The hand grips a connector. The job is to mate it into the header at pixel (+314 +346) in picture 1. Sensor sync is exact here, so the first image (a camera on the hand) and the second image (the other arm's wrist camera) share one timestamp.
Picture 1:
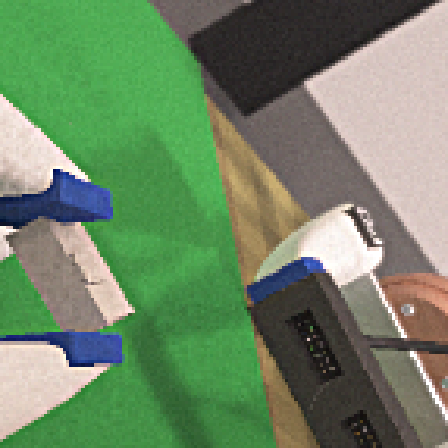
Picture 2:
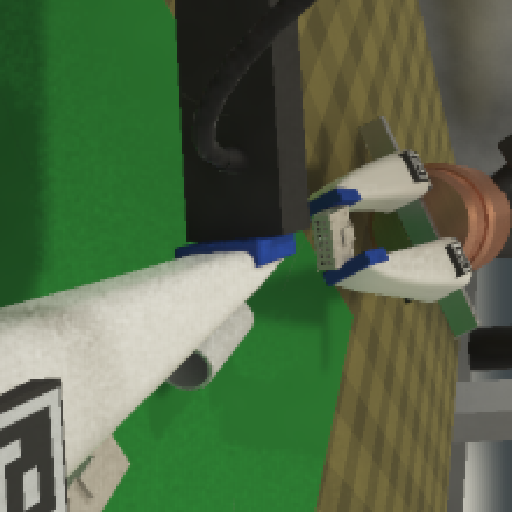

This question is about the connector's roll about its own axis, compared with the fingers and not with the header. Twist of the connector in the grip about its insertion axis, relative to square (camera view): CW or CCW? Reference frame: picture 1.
CCW

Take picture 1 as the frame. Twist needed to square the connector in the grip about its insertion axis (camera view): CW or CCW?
CW

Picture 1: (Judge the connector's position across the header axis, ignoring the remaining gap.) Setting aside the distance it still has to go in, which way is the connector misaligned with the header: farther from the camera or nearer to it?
Farther

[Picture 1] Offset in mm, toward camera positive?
-23.9 mm

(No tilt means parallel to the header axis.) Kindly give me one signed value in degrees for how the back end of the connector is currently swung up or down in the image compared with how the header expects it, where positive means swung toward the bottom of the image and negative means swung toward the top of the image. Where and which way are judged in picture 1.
+5°

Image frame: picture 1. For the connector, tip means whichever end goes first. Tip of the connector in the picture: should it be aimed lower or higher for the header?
lower

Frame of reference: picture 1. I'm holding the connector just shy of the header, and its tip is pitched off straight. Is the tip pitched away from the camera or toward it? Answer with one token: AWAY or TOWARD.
AWAY

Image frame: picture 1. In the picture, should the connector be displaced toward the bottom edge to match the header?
Yes
